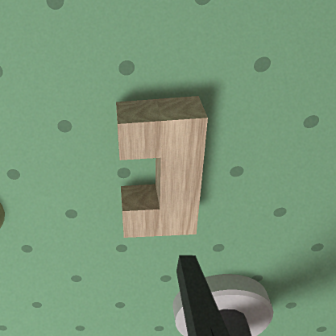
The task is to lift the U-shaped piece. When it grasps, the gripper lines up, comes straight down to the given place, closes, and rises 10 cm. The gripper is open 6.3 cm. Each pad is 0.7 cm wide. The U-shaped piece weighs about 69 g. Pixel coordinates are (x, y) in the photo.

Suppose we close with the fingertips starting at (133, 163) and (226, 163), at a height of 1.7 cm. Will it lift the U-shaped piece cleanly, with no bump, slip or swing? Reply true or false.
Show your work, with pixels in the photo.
Way in: clear.
The fingers overlap it by 1.1 cm from their tips.
Width at the pads: 2.7 cm
Once gripped, the pads press on it head-on.
Weight: about 69 g
Center of mass: (164, 171), 1.3 cm horizontally from the middle of where it's gripped
The pads can hold that.
Answer: true
